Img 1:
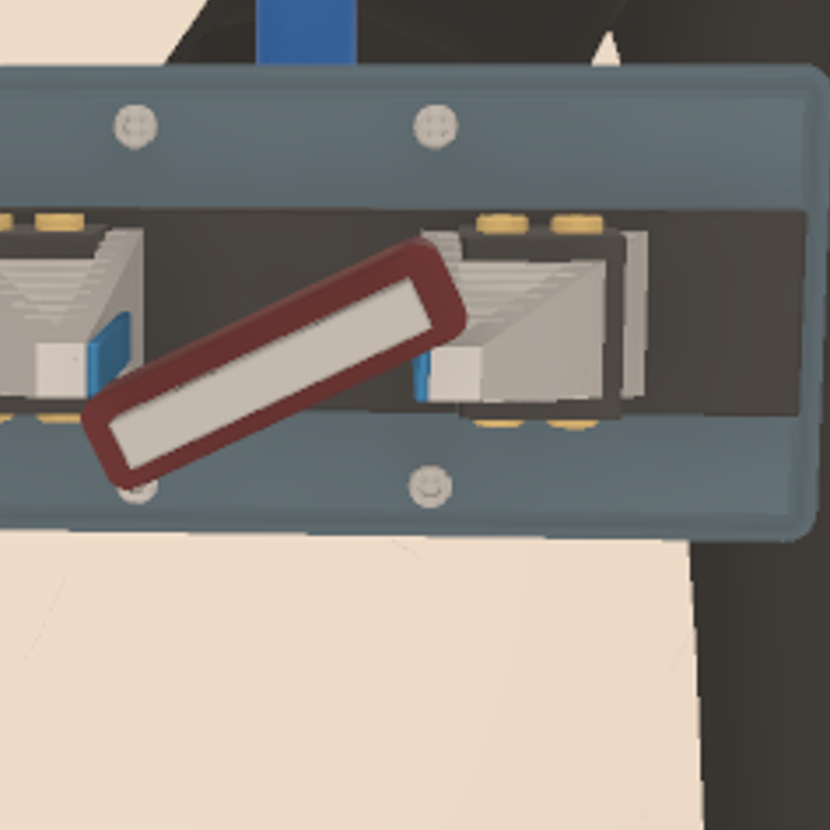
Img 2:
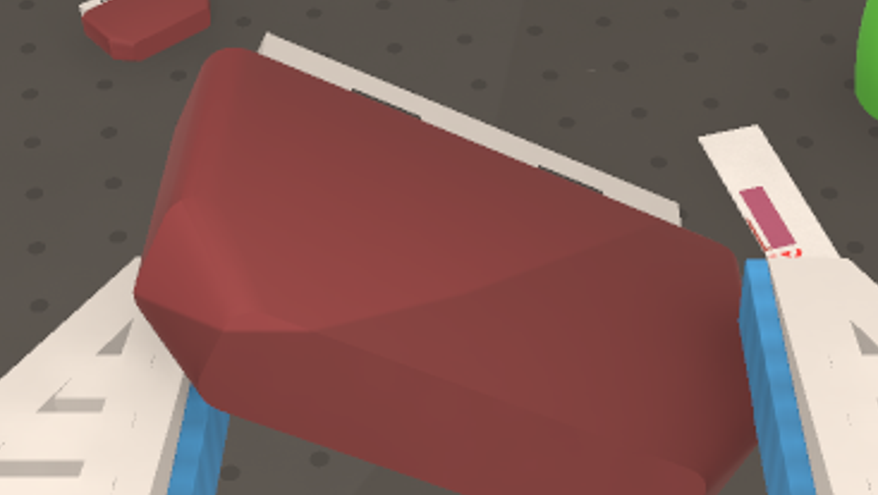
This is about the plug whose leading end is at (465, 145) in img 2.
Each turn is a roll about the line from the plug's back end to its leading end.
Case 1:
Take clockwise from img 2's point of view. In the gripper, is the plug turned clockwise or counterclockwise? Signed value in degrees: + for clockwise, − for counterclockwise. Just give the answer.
26
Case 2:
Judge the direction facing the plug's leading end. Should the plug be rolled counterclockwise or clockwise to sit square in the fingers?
Clockwise
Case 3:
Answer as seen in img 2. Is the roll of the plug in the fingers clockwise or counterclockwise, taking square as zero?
Clockwise
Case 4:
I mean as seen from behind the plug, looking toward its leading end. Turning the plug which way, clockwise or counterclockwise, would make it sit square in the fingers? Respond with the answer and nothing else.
Counterclockwise
